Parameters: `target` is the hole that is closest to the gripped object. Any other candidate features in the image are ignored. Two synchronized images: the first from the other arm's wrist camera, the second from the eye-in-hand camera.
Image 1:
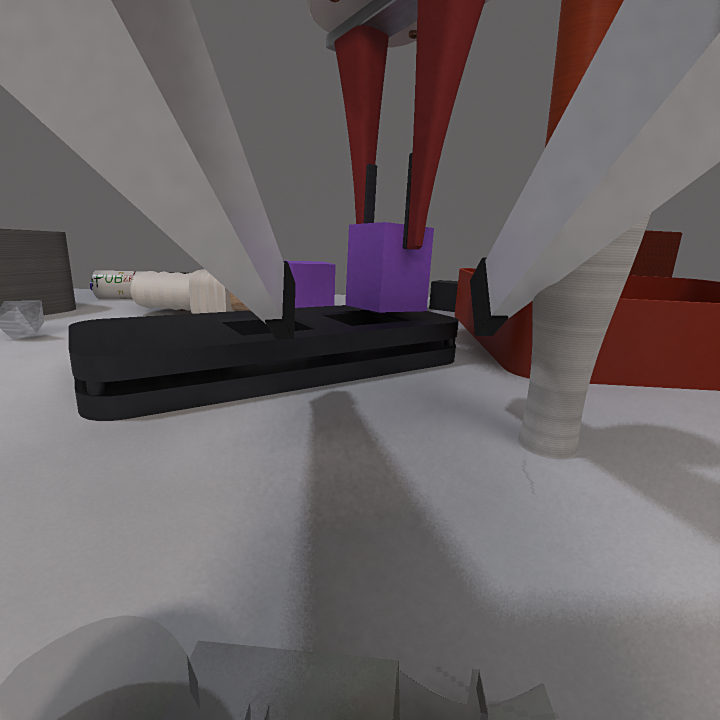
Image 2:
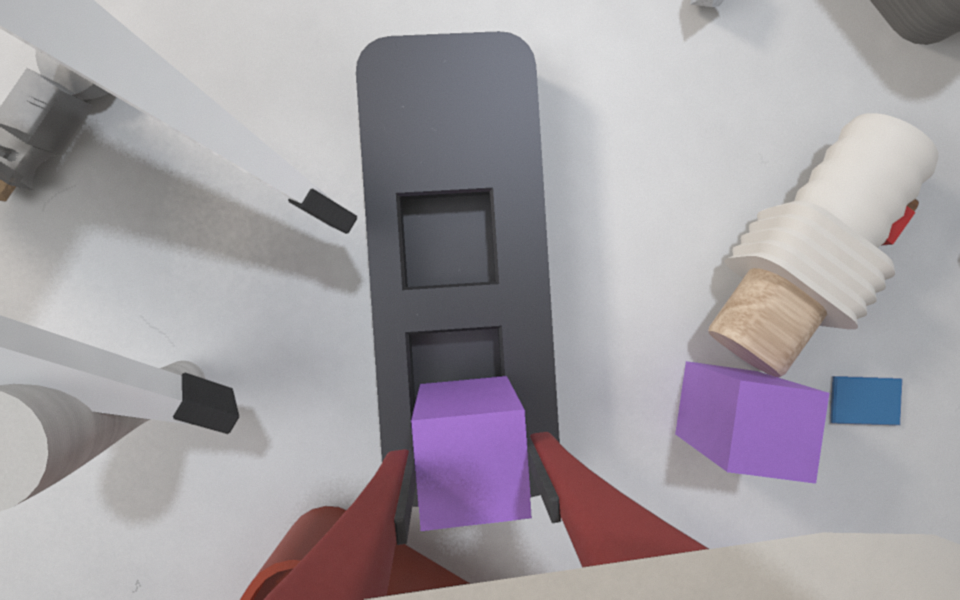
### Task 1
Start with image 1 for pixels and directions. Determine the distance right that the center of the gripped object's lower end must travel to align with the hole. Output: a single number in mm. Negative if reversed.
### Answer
-10.0
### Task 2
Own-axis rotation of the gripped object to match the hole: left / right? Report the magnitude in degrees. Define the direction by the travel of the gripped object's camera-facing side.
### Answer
1° left
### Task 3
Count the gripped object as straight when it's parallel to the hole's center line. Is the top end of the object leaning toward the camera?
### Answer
No
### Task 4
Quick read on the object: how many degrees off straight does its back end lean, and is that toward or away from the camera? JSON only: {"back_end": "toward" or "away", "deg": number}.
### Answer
{"back_end": "away", "deg": 3}
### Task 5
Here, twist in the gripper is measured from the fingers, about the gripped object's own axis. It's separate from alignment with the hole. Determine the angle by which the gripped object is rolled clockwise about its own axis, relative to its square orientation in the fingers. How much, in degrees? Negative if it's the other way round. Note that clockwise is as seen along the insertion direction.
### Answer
1
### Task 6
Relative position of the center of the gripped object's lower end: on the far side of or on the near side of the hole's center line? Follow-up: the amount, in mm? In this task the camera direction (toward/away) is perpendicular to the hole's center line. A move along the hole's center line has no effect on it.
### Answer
10.1 mm to the far side
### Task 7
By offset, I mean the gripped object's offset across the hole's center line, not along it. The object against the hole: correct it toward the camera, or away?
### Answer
toward the camera
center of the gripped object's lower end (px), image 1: (385, 308)
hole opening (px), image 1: (362, 316)
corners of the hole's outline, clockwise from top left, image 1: (318, 313), (371, 309), (408, 320), (352, 325)
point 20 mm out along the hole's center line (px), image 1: (364, 271)
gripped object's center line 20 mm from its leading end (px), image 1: (388, 264)
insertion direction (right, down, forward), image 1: [-0.04, 0.96, 0.28]
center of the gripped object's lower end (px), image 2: (467, 422)
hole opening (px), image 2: (456, 377)
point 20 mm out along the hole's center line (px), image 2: (455, 390)
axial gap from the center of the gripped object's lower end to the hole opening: 2.8 mm
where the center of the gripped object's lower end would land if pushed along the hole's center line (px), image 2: (467, 420)
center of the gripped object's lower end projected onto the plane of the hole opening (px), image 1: (384, 314)
